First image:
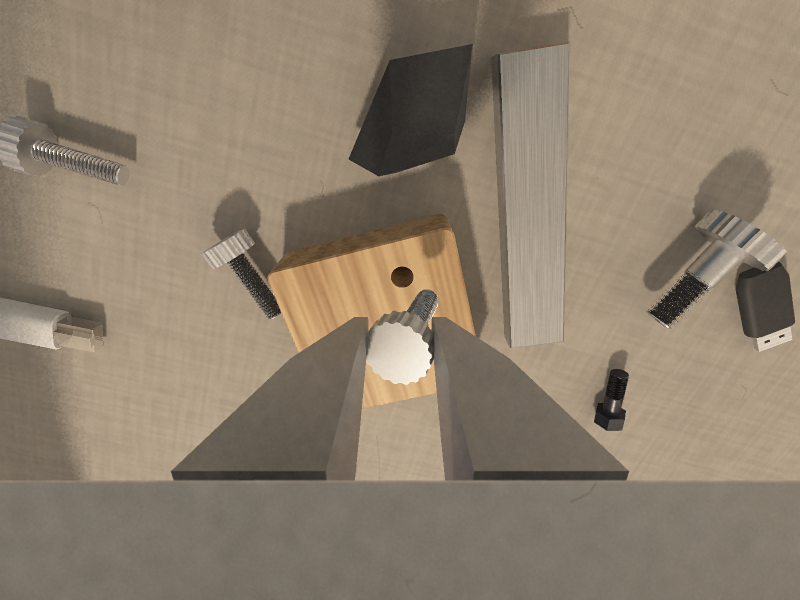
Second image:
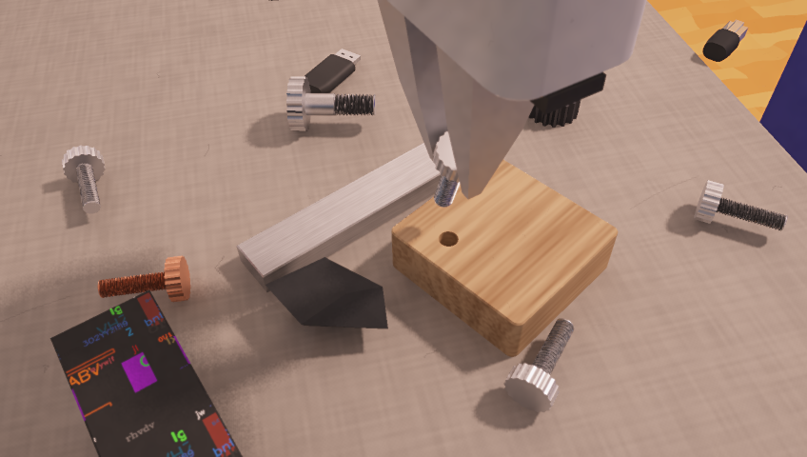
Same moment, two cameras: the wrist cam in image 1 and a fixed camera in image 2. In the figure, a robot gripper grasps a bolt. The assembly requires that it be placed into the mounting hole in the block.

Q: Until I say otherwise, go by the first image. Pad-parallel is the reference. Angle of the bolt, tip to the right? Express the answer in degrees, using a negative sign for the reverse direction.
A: 17
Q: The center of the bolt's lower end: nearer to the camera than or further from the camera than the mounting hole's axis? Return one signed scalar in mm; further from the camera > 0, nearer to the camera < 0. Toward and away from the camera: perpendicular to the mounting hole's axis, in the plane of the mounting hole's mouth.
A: 3.2
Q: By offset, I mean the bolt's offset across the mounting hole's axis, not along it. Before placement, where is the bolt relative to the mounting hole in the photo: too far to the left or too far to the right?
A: It's too far to the right.
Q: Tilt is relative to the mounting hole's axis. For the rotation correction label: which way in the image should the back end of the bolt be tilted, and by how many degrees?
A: Right, 17°
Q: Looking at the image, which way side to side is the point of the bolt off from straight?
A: Right
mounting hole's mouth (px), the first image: (402, 277)
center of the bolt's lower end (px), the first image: (427, 299)
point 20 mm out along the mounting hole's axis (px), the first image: (402, 299)
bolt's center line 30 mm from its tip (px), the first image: (402, 342)
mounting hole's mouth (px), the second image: (448, 238)
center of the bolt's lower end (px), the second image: (443, 199)
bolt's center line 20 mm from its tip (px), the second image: (452, 173)
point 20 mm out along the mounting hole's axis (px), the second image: (450, 206)
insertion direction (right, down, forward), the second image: [0.02, 0.67, 0.74]
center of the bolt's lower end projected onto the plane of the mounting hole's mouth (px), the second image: (442, 223)
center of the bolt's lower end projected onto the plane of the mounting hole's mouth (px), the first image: (425, 283)
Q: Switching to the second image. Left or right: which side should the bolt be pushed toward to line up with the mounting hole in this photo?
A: right
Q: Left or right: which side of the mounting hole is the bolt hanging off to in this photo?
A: left
